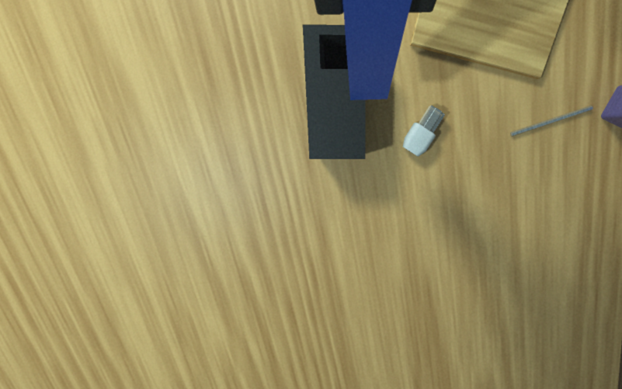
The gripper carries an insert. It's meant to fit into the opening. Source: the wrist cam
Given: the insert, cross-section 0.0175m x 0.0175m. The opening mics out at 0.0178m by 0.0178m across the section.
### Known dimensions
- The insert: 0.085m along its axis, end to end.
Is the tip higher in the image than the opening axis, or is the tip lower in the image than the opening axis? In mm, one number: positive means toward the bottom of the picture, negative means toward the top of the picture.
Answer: +20.9
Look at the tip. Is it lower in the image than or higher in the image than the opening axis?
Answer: Lower
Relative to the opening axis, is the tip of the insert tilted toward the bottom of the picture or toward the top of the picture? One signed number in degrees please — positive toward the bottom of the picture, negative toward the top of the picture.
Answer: +15.8
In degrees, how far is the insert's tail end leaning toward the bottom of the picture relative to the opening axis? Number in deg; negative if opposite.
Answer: -15.8
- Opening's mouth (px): (335, 52)
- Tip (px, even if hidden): (368, 81)
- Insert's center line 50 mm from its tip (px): (373, 9)
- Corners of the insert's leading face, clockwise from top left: (350, 64), (384, 63), (386, 98), (351, 99)
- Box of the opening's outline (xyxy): [319, 34, 350, 69]
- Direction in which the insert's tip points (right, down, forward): [-0.02, 0.01, 1.00]
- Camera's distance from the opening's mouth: 19.5 cm
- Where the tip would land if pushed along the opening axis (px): (365, 91)
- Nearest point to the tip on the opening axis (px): (329, 31)
